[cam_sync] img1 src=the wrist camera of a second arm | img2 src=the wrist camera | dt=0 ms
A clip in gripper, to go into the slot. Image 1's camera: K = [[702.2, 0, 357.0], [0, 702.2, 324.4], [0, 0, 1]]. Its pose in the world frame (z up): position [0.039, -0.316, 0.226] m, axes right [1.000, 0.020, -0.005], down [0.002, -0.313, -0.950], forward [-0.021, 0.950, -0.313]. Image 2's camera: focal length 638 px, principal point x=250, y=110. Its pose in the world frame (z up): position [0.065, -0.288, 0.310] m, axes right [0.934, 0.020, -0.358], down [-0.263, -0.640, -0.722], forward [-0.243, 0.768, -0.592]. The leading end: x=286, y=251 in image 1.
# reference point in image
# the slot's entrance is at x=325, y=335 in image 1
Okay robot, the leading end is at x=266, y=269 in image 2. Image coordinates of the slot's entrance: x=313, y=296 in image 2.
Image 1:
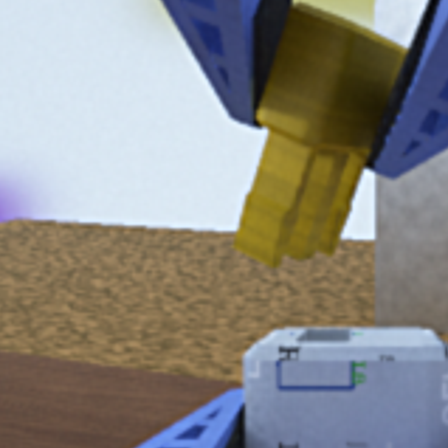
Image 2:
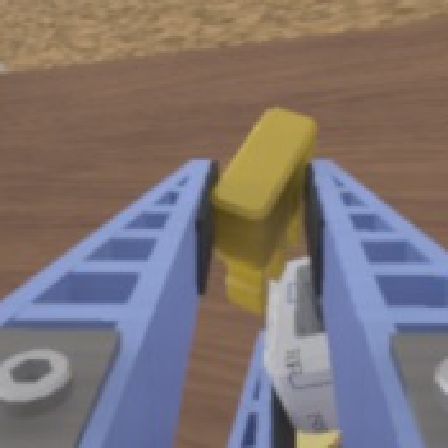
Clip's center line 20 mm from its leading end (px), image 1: x=326, y=132
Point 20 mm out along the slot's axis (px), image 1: x=325, y=217
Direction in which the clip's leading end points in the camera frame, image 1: [-0.34, 0.88, 0.34]
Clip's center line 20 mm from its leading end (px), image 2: x=266, y=210
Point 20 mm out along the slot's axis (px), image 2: x=285, y=228
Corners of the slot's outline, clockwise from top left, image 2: x=296, y=266, x=329, y=258, x=332, y=331, x=294, y=339
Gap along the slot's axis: 14.1 mm
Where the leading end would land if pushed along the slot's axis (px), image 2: x=287, y=316
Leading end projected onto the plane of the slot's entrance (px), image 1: x=287, y=337
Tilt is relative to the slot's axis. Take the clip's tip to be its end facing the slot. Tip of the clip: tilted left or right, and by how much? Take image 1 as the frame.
Left by 18.6°
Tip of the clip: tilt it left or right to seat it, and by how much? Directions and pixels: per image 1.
Right by 18.6°
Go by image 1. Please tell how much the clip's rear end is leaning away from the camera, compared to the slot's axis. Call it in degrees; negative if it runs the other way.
-18.1
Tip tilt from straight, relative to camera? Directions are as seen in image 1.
18.1° away from the camera.
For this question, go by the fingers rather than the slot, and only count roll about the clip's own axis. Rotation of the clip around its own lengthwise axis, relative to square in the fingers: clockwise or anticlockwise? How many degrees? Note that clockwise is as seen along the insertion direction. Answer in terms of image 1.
Clockwise, 24.0 deg
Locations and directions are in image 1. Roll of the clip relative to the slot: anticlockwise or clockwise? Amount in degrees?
Clockwise, 23.1 deg
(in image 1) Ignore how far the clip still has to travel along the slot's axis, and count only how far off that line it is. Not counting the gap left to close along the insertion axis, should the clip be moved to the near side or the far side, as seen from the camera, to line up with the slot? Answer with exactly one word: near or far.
far
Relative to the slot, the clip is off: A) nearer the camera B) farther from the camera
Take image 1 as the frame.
A
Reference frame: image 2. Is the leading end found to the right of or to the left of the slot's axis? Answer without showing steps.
Left
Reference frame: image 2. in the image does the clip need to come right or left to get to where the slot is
right
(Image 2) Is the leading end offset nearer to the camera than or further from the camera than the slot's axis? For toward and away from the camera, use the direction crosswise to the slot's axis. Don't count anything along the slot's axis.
Nearer
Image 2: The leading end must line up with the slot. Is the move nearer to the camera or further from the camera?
Further
